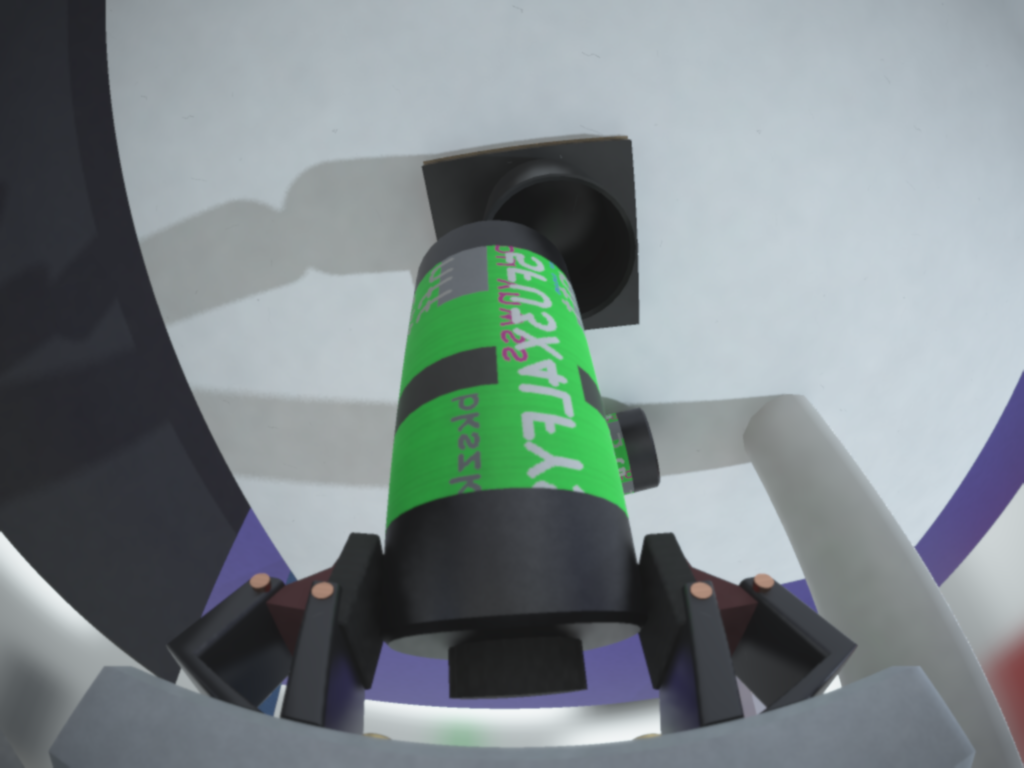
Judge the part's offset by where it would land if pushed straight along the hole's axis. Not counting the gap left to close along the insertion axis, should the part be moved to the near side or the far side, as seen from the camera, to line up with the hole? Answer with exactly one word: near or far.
near

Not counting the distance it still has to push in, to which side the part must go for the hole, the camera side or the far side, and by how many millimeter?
To the camera side, 5.9 mm.

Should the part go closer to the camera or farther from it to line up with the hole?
Closer

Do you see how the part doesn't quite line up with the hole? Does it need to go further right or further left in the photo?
It needs to go further right.

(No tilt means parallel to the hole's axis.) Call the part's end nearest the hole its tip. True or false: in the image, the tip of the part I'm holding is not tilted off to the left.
False

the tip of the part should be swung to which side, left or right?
right

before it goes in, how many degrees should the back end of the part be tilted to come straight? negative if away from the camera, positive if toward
+15°
